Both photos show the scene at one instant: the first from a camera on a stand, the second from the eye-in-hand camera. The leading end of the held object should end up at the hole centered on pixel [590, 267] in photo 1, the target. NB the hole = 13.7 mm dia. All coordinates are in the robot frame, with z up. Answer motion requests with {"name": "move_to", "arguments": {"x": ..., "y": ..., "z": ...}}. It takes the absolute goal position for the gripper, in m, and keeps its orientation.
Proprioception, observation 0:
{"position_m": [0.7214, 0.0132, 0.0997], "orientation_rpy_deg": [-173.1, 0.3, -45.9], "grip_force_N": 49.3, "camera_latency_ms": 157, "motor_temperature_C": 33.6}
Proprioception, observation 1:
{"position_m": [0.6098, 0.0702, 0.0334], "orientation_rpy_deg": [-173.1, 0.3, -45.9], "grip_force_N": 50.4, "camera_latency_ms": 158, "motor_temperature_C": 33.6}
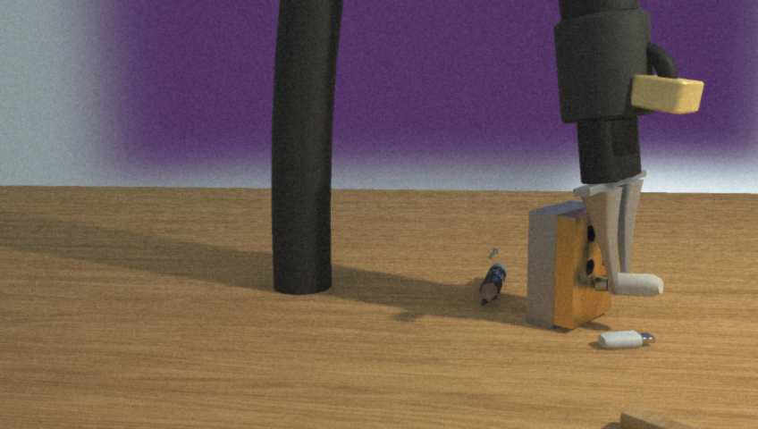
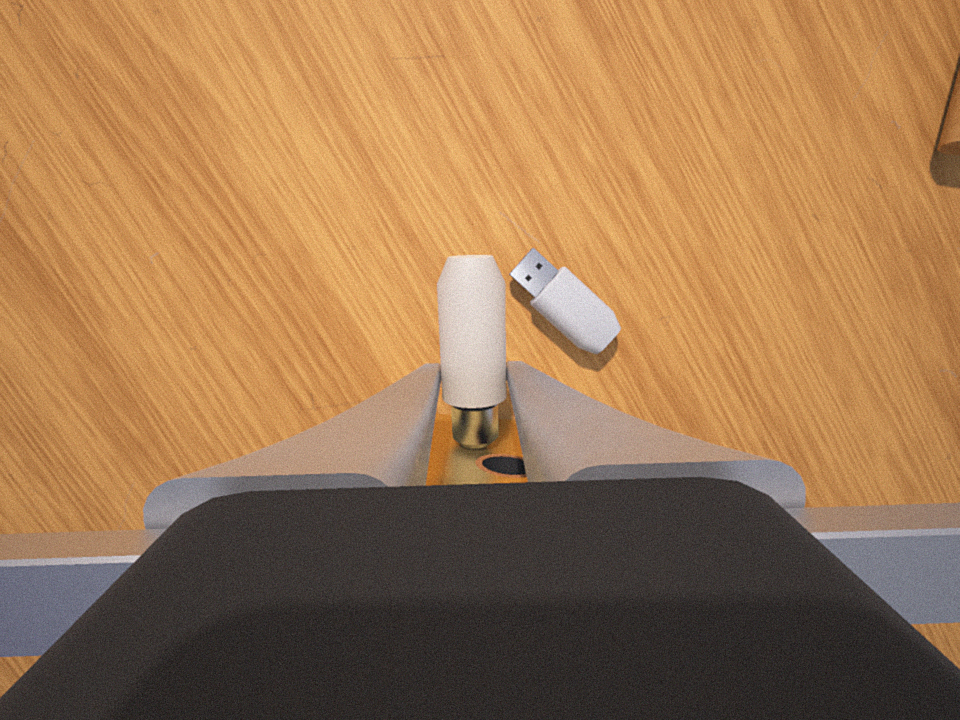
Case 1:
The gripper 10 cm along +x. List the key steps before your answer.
Now at [0.6098, 0.0702, 0.0334]
Move by [0.1000, 0.0000, 0.0000]
x: 0.6098 + 0.1000 = 0.7098
y: 0.0702 + 0.0000 = 0.0702
z: 0.0334 + 0.0000 = 0.0334
Answer: {"name": "move_to", "arguments": {"x": 0.7098, "y": 0.0702, "z": 0.0334}}
